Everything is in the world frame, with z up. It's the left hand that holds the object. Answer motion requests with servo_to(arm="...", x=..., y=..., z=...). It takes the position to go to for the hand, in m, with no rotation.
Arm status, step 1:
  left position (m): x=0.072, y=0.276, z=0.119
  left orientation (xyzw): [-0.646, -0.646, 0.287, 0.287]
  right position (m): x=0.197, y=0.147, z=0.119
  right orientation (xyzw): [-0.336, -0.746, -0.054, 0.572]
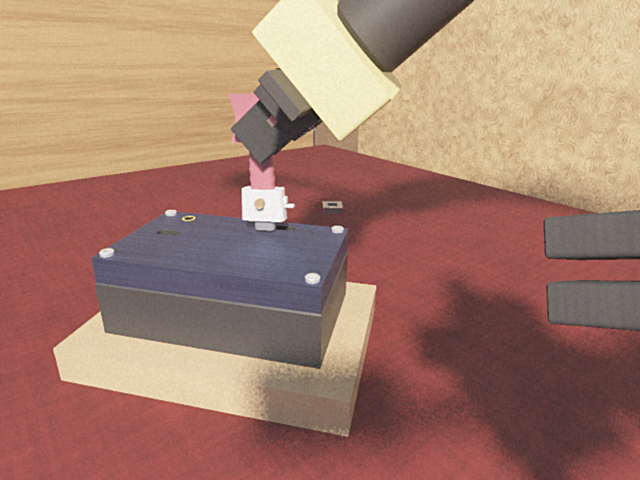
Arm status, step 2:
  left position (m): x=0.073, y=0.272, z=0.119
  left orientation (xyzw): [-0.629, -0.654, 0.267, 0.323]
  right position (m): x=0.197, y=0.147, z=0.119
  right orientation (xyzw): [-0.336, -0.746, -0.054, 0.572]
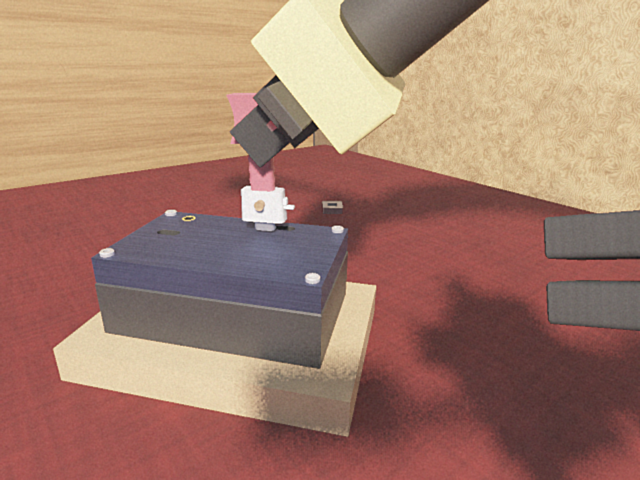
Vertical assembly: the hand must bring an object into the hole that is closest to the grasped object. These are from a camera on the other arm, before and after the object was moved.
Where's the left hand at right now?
x=0.073, y=0.272, z=0.119

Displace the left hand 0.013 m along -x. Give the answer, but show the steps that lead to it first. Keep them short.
Now at x=0.073, y=0.272, z=0.119
Move by x=-0.013, y=0.000, z=0.000
x: 0.073 - 0.013 = 0.060
y: 0.272 + 0.000 = 0.272
z: 0.119 + 0.000 = 0.119
Answer: servo_to(arm="left", x=0.060, y=0.272, z=0.119)
